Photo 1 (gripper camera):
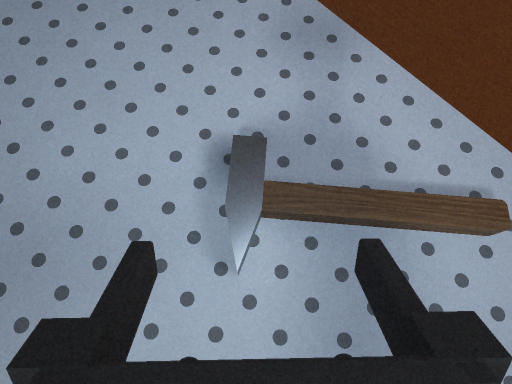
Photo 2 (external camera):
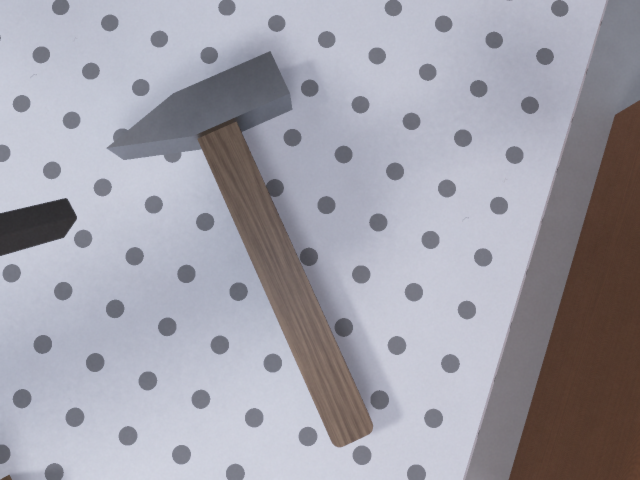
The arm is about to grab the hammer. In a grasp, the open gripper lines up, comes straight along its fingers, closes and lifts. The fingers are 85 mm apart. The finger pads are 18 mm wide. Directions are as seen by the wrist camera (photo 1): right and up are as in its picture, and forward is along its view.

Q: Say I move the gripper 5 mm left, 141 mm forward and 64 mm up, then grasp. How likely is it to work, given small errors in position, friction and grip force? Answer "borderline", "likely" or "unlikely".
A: likely

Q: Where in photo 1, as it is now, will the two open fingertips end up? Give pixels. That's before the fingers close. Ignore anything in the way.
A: (199, 149) and (300, 149)

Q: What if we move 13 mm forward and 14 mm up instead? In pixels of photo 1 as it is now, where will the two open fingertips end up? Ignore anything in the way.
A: (164, 221) and (348, 219)

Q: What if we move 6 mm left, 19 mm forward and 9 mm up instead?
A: (155, 230) and (332, 229)

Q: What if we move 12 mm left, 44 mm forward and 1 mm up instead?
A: (157, 241) and (310, 239)
